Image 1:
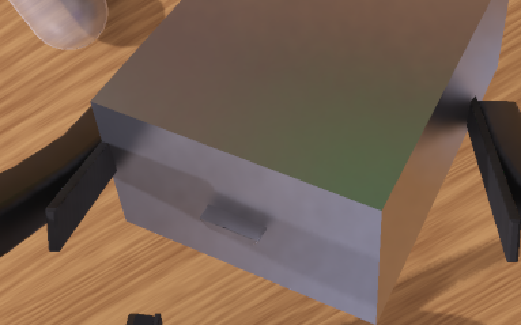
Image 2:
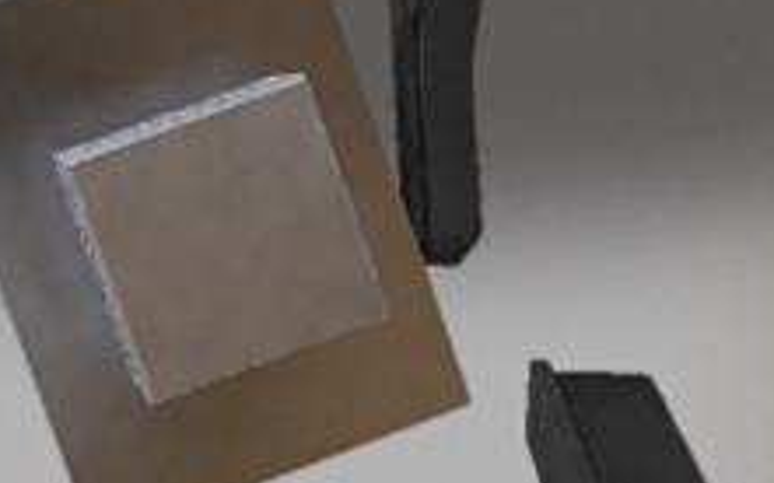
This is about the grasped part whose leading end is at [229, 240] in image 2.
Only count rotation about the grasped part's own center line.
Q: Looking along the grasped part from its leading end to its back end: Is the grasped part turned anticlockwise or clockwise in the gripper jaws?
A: Anticlockwise
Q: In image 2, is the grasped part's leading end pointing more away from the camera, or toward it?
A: Toward
